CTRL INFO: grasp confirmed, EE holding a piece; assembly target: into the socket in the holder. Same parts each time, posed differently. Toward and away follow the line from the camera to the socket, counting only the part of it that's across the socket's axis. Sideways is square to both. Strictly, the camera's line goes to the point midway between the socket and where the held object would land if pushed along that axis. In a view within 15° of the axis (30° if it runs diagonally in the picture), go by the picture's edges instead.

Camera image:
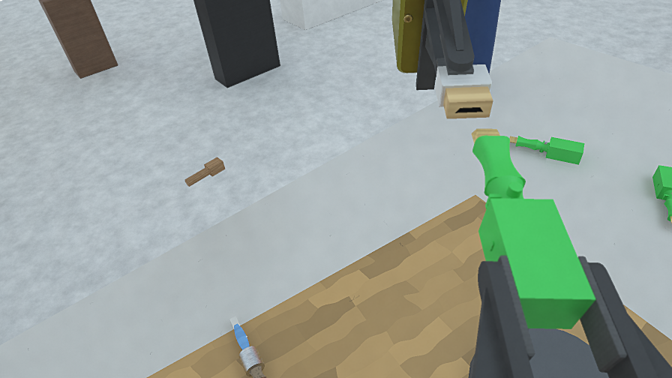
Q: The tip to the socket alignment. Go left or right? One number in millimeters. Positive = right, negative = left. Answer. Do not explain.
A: -3

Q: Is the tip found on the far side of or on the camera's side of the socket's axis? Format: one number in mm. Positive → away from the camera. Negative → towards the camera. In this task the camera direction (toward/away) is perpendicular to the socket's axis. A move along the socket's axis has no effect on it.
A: 2

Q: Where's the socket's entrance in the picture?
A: (469, 110)

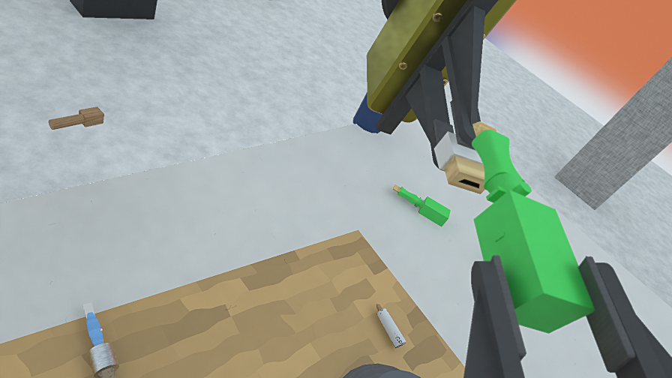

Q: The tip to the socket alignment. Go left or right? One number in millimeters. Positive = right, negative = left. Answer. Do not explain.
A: -13

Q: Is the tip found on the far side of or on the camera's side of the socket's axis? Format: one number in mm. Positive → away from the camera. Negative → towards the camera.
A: -28

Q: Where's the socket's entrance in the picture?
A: (470, 183)

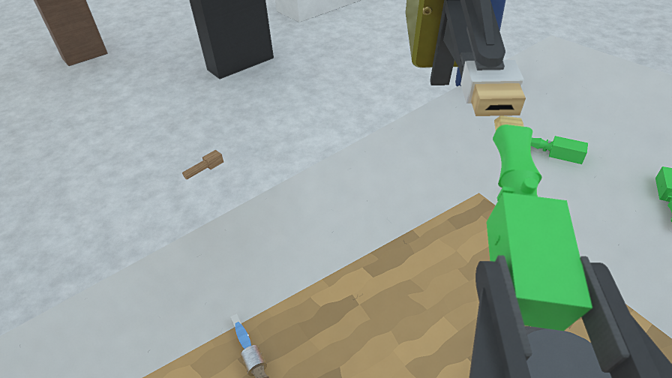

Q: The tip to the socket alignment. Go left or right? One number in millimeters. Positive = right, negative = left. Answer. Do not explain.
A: -2

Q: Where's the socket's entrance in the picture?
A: (500, 107)

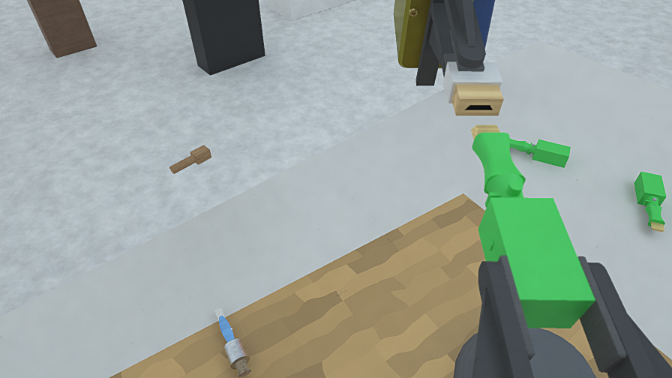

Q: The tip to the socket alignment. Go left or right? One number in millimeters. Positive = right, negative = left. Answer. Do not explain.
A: 0

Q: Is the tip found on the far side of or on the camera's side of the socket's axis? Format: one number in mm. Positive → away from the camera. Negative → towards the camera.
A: 0

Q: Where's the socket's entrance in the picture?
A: (479, 107)

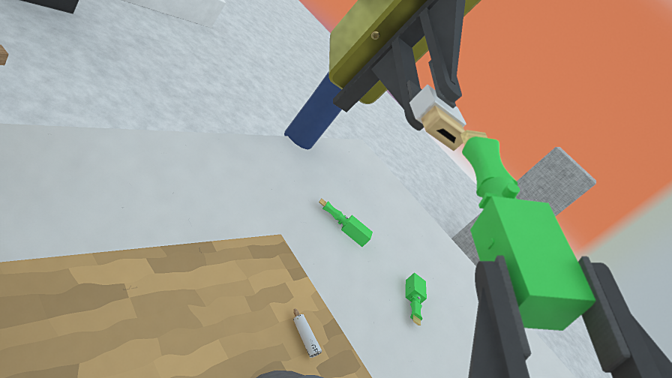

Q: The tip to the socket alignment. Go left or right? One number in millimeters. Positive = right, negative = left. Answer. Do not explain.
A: -9

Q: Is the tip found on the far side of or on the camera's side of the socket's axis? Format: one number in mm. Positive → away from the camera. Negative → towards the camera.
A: -3

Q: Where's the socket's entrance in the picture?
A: (447, 135)

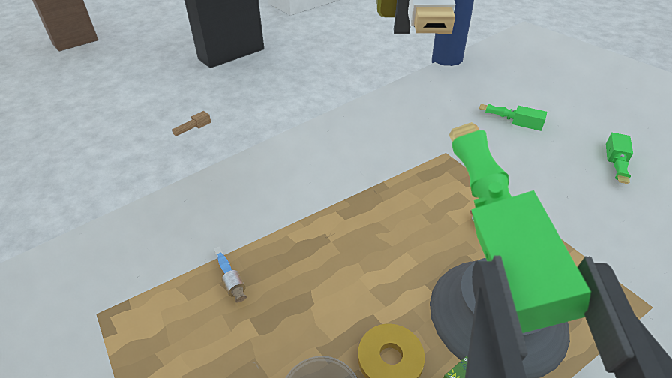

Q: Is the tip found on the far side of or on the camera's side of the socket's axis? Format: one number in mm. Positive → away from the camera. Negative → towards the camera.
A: 5

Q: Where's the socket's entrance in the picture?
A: (435, 25)

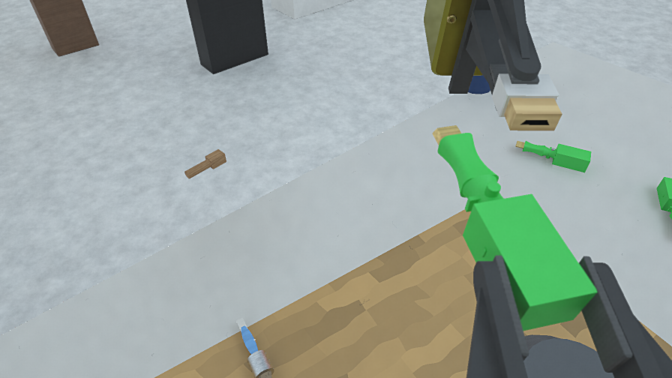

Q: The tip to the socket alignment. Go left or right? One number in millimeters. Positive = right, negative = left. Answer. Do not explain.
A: 31

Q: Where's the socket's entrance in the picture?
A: (535, 122)

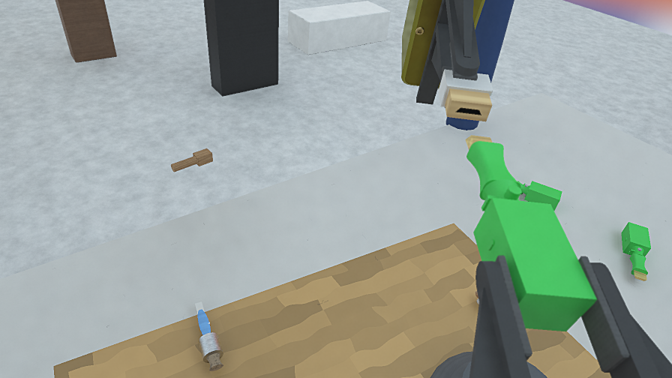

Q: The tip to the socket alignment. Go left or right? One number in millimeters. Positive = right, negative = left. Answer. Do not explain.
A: -2

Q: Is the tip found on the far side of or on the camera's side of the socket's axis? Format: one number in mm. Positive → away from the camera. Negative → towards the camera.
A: -1

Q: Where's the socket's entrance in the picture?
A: (469, 111)
